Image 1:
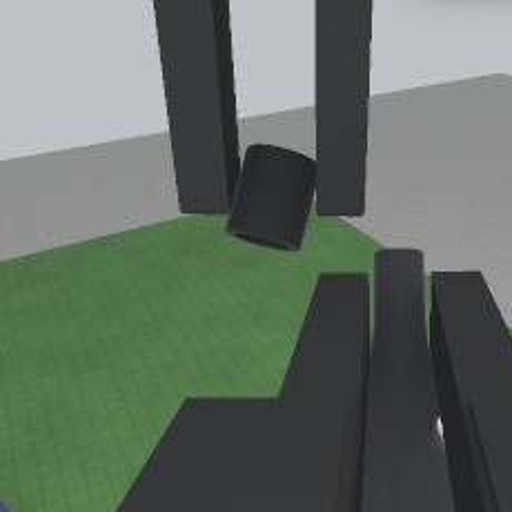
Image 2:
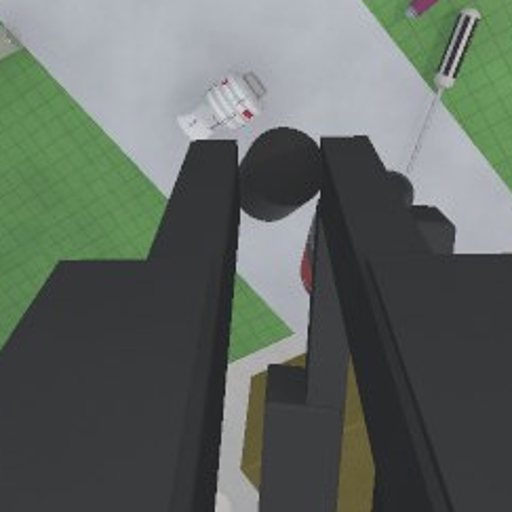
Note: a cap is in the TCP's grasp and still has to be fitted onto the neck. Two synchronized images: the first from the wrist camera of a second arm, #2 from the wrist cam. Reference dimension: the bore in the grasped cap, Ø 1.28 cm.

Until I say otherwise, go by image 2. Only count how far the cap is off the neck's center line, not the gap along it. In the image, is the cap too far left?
Yes
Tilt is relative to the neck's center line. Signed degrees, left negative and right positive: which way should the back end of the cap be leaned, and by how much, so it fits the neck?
-13.3°
